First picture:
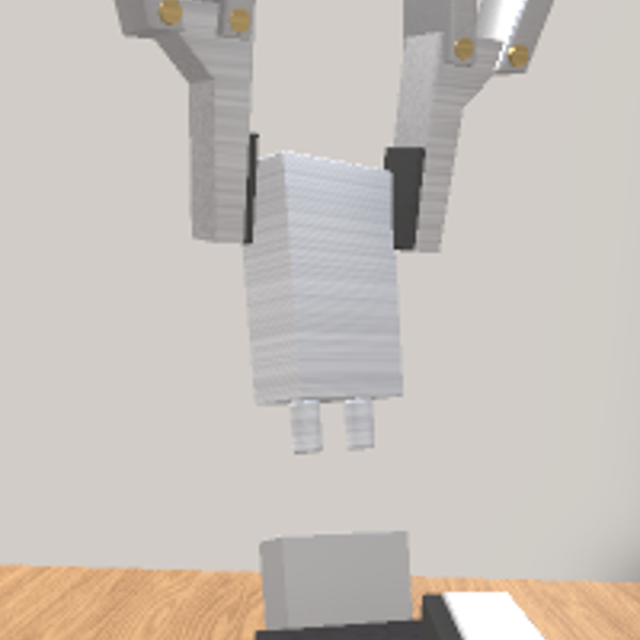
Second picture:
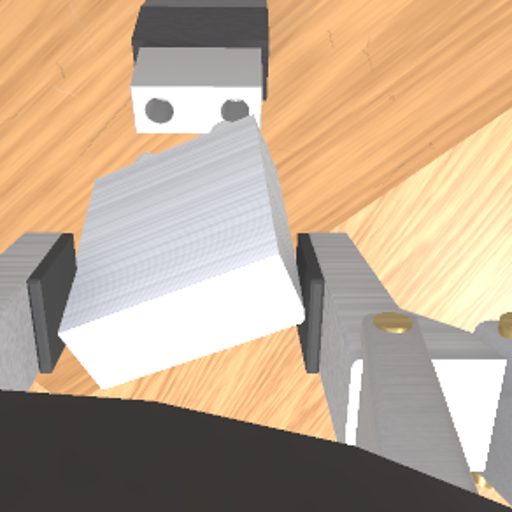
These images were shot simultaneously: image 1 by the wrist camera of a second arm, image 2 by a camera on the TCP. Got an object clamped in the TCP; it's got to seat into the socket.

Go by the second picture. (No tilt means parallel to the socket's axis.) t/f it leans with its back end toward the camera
true
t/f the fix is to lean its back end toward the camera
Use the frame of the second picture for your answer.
false
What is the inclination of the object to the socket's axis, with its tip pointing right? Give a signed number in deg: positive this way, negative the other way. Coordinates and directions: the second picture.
-2.6
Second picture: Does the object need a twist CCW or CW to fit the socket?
It needs a 22.4° twist CW.
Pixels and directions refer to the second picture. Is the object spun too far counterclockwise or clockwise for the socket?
Counterclockwise
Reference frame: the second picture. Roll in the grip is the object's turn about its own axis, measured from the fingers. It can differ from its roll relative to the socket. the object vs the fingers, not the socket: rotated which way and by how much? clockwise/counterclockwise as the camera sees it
counterclockwise, 22.6°
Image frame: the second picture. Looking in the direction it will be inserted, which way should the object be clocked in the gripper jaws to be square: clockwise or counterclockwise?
Clockwise
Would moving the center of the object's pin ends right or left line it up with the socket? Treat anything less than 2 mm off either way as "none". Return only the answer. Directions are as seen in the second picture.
none
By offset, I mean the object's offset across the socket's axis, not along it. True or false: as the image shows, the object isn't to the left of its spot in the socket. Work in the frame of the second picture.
False
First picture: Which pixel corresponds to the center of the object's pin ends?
(334,451)
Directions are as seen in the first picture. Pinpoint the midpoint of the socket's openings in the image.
(333,535)
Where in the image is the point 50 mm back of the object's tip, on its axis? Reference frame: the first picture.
(320,237)
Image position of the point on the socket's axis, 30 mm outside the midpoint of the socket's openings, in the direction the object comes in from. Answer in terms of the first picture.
(325,414)
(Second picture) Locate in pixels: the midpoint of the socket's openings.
(197,111)
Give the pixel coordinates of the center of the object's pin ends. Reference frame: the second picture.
(186,149)
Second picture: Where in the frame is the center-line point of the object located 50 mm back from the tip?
(184,272)
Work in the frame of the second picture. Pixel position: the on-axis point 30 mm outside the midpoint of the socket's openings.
(189,178)
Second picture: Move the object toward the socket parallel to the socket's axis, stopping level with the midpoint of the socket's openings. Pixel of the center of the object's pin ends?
(192,106)
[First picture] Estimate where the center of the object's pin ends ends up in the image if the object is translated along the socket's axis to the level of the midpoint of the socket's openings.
(340,534)
